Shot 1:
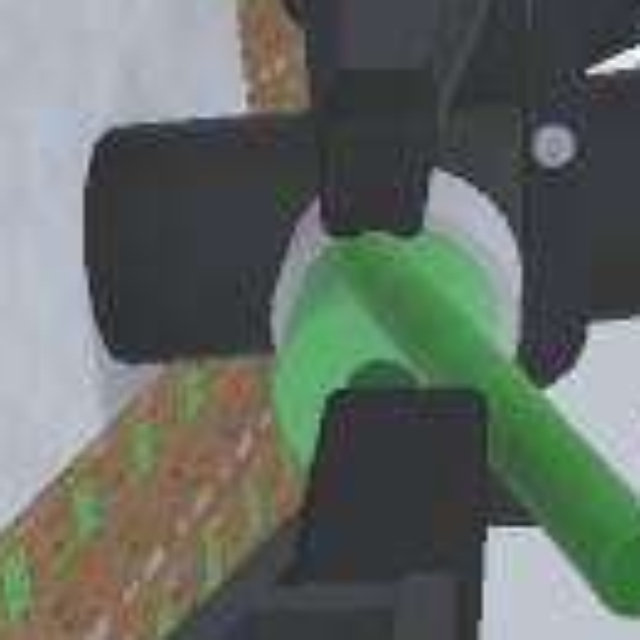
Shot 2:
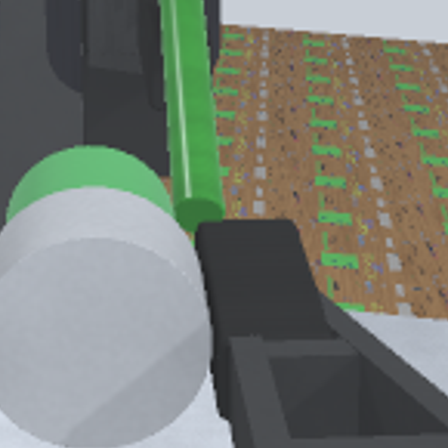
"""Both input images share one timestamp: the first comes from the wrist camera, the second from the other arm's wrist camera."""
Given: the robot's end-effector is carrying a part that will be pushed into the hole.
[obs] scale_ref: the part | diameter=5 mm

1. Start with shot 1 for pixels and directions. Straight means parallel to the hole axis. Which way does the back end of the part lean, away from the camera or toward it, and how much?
Toward the camera, 5 degrees.
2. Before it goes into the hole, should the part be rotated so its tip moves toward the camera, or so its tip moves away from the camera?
It should be rotated so its tip moves toward the camera.
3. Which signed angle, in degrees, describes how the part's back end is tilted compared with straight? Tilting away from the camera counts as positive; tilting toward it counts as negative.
-5°
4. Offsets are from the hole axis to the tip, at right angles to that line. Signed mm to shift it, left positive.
-2.5 mm
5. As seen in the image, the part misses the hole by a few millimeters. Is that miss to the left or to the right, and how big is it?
To the left, 2.5 mm
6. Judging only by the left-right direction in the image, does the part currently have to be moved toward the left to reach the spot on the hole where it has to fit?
No
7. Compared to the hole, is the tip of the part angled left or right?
Left.
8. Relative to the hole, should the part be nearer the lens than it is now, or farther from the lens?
Farther
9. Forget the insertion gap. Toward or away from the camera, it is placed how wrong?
Too much toward the camera
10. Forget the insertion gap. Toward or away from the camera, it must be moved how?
Away from the camera
